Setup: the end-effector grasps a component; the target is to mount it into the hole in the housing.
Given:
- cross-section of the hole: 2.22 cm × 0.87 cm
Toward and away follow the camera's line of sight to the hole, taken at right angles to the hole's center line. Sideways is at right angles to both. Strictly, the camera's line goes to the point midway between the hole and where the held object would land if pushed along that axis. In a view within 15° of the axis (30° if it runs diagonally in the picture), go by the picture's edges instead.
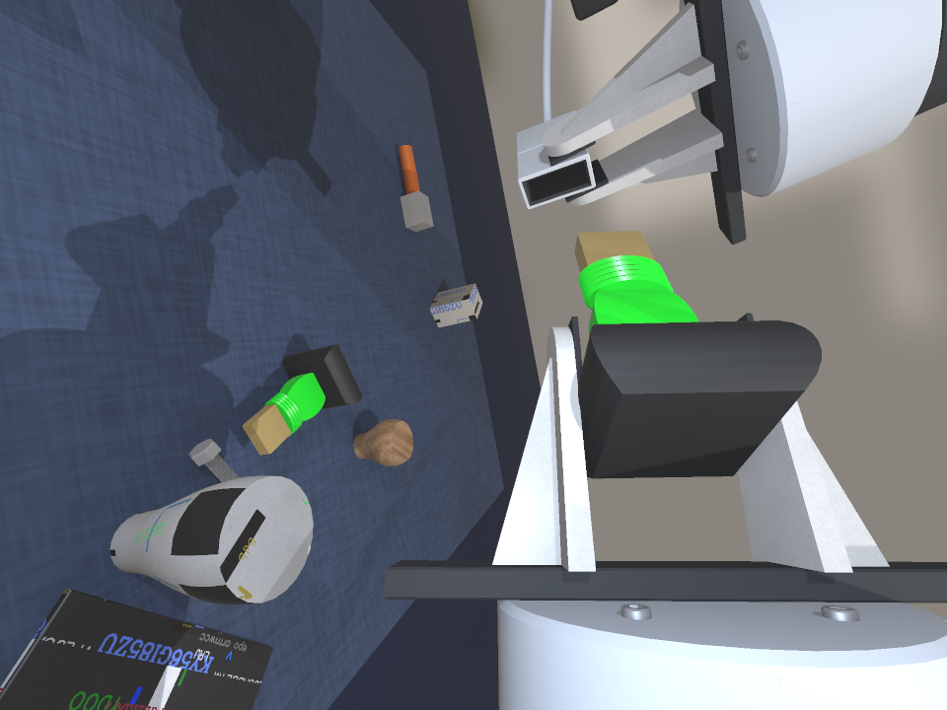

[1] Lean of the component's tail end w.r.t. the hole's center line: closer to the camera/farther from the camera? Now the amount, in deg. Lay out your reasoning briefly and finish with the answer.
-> If it were straight, the component would be seen about 36° from end-on
It's seen about 35° from end-on
Its tail end leans 36 - 35 = 1° closer to the camera, so its tip points farther from the camera
So: closer, 1°

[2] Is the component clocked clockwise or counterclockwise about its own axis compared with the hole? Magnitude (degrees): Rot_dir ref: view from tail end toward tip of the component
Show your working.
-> Across its tip, its midline runs from (577, 241) to (635, 240)
Matched to the hole, that would run from (577, 250) to (636, 230)
So it's rolled about 21° clockwise
So: clockwise, 21°

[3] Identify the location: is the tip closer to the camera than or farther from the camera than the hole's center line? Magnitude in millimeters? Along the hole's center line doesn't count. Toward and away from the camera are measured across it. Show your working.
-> Tip at (606, 240), hole at (556, 183)
Gap along the axis ≈ 29.1 mm
Pushed straight in, it lands at (594, 197)
Its miss has a component of 24.9 px farther from the camera
Scale that way ≈ 2.4 px/mm
Offset = 24.9 / 2.4 = 10.4 mm
So: farther, 10.4 mm

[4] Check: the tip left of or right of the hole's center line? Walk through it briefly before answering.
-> Tip at (606, 240), hole at (556, 183)
Gap along the axis ≈ 29.1 mm
Pushed straight in, it lands at (594, 197)
Its miss has a component of 34.4 px right
Scale that way ≈ 2.75 px/mm
Offset = 34.4 / 2.75 = 12.5 mm
So: right

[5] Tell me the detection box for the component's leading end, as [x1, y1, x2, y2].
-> [575, 230, 638, 250]

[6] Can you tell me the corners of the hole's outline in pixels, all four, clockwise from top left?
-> (524, 183), (583, 162), (588, 184), (531, 203)

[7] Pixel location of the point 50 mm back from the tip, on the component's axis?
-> (647, 345)

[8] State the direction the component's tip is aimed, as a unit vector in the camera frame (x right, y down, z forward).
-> [-0.01, -0.72, 0.69]

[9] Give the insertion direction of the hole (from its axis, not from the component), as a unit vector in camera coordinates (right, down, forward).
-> [0.05, -0.74, 0.67]
